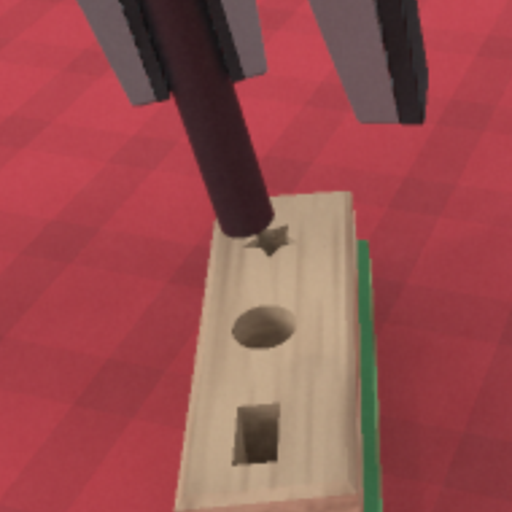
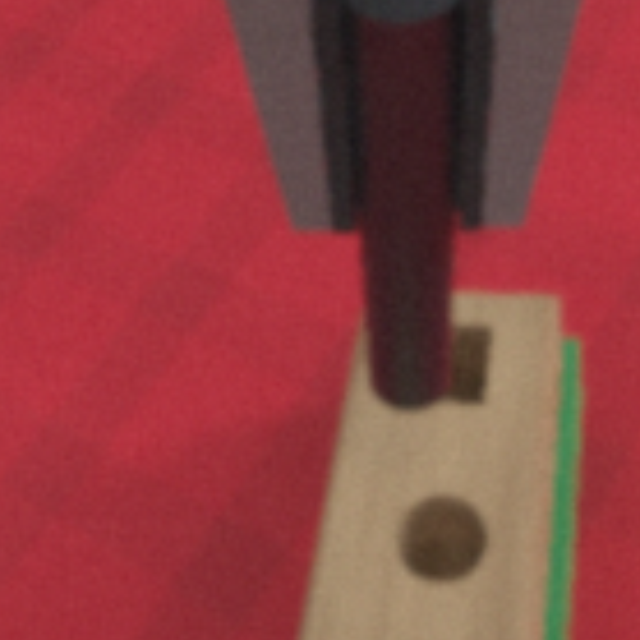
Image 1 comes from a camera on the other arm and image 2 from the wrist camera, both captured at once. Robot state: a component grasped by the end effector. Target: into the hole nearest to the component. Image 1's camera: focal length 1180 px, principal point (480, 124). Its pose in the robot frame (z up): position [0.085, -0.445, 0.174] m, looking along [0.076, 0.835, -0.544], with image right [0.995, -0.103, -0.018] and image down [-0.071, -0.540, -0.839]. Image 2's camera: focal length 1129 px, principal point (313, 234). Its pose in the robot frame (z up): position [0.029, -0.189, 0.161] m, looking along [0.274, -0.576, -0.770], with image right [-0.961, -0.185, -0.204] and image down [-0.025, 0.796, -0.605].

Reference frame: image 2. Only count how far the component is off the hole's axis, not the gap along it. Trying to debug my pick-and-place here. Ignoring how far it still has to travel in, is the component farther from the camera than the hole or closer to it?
Farther

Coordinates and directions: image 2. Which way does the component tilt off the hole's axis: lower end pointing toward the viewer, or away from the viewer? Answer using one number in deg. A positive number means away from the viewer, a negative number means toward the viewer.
0
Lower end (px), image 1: (247, 219)
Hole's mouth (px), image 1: (264, 326)
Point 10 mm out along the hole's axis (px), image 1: (259, 291)
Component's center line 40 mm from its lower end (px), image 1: (189, 47)
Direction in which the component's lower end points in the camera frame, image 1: [0.13, 0.79, 0.60]
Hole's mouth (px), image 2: (441, 538)
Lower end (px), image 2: (409, 376)
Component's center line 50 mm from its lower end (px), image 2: (404, 89)
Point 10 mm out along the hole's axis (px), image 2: (433, 510)
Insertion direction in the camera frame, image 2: [0.20, 0.60, 0.77]
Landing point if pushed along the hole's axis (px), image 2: (440, 491)
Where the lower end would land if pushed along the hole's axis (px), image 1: (267, 350)

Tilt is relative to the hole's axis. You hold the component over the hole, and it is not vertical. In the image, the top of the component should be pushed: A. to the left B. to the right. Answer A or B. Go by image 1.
B

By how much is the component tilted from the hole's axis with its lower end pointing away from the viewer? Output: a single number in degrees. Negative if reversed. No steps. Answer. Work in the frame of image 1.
2
